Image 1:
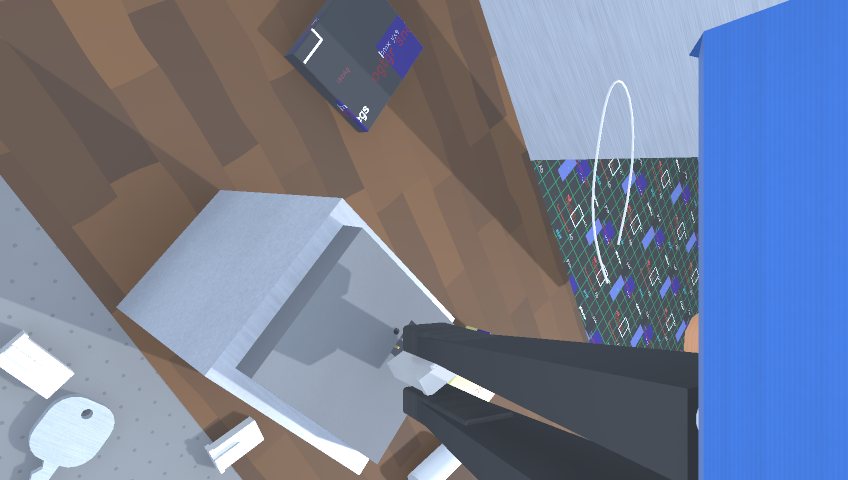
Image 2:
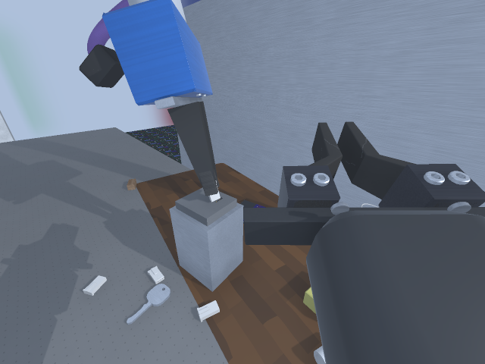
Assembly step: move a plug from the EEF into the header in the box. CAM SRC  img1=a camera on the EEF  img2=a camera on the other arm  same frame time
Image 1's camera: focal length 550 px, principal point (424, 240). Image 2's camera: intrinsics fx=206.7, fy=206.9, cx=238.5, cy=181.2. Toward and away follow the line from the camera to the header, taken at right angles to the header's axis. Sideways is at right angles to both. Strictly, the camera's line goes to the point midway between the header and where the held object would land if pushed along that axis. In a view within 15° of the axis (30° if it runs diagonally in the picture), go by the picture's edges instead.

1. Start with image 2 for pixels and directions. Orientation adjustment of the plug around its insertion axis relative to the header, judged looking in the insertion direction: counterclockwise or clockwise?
counterclockwise

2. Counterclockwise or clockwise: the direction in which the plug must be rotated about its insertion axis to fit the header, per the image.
counterclockwise

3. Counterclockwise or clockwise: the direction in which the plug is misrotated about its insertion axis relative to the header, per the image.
clockwise

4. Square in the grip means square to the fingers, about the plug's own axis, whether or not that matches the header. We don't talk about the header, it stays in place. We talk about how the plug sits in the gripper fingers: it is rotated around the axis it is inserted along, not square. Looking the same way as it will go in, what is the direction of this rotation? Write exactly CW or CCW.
CCW

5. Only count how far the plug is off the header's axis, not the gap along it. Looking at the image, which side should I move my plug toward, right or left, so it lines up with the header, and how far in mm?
Right, 3.1 mm

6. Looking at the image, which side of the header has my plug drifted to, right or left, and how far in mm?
Left, 3.1 mm

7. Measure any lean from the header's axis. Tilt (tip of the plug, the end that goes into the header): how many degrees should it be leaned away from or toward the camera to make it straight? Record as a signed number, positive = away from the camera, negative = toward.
7°

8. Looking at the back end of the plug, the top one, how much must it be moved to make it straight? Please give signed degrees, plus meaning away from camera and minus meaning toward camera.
-7°

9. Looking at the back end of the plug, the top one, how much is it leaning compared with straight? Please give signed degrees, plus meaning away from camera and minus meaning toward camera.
+7°

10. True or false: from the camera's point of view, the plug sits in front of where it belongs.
True

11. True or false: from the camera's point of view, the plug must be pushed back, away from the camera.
True

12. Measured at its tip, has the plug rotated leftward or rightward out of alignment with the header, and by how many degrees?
Rightward, 12°

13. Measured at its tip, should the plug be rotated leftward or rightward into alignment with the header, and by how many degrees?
Leftward, 12°
